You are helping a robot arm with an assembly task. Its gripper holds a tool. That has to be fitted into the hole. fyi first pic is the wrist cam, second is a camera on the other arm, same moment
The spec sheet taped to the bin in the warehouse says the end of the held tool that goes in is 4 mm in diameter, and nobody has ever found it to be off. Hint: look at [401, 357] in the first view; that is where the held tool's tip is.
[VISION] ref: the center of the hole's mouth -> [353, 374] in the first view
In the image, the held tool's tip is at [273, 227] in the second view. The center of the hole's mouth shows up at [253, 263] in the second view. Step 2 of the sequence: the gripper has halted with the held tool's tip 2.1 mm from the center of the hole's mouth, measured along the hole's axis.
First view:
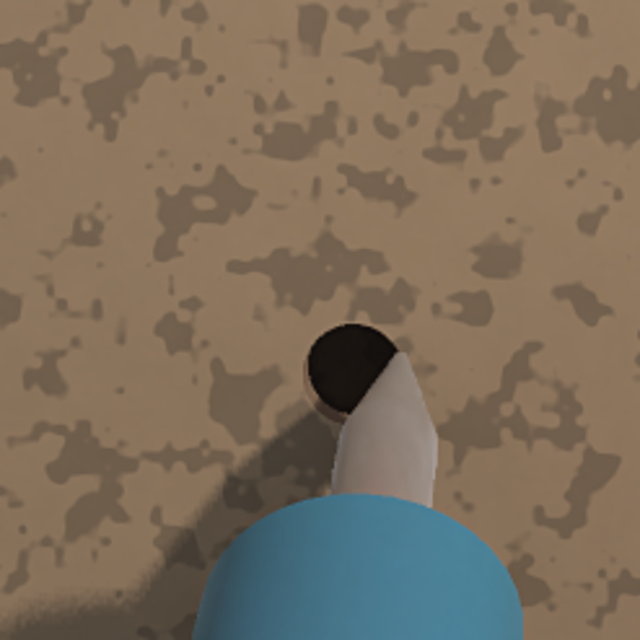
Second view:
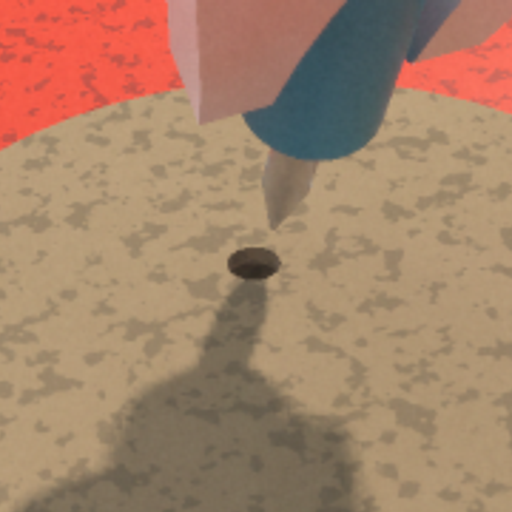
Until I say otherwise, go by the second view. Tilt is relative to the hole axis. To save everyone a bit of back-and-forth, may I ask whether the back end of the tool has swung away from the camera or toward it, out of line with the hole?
Toward
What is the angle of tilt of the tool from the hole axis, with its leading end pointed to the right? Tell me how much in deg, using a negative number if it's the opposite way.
-9
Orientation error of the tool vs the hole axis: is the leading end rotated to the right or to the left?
Left
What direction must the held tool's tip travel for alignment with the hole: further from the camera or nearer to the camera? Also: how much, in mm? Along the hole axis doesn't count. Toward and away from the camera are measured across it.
Nearer, 2.1 mm
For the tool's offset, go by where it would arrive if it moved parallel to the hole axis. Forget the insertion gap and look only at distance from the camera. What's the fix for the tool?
Move it toward the camera.
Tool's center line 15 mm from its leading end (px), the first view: [365, 601]
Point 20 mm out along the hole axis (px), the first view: [286, 525]
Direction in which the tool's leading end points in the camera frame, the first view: [0.00, -0.34, 0.94]
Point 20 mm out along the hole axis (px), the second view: [259, 45]
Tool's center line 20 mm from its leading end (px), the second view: [320, 65]
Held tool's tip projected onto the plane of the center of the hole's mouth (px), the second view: [272, 247]
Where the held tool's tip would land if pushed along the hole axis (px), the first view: [405, 346]
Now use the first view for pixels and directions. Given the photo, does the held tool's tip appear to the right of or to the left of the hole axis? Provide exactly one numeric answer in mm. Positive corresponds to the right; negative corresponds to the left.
2.3
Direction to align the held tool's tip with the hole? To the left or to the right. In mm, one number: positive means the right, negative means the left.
-2.3
